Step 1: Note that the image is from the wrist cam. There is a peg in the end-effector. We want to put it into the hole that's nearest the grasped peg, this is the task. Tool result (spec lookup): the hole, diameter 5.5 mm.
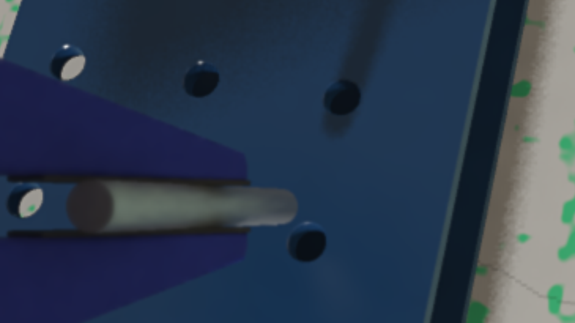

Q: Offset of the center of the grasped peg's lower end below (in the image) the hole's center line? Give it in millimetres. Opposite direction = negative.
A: -2.1
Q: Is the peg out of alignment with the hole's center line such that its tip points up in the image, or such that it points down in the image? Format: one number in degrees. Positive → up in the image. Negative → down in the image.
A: 18
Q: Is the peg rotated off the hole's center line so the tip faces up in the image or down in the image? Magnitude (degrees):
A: up, 18 degrees
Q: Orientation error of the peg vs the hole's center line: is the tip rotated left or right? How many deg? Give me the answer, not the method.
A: right, 2 degrees
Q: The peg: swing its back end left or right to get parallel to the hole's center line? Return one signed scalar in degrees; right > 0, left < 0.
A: 2
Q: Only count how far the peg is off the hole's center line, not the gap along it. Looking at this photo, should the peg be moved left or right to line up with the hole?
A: It should be moved right.
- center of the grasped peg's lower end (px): (280, 206)
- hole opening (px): (306, 242)
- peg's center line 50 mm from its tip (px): (94, 206)
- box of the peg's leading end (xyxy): [264, 188, 297, 223]
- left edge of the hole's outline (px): (288, 243)
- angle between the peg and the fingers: 25 degrees
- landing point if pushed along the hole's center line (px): (302, 227)
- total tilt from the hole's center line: 18 degrees
